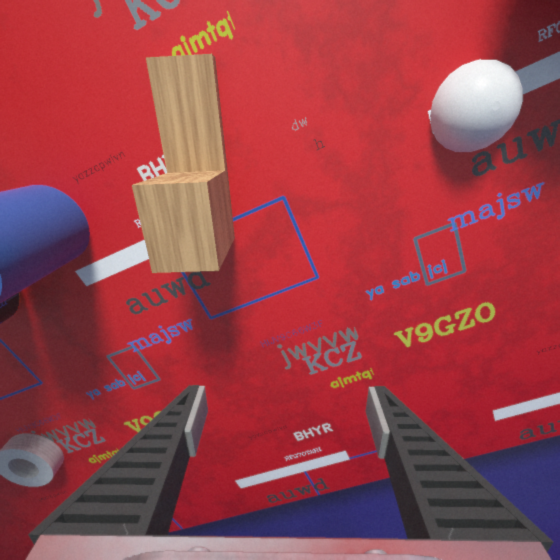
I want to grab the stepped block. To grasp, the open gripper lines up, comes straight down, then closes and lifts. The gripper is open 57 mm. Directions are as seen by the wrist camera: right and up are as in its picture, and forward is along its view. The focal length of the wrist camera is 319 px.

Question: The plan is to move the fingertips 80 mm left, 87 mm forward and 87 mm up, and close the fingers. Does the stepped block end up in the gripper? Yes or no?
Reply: No

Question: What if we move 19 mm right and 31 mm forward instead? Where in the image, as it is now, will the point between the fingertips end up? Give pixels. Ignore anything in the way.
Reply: (326, 372)

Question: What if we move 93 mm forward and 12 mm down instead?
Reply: (283, 362)

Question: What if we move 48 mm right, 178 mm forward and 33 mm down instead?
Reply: (334, 362)

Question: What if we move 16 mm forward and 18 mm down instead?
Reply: (285, 427)
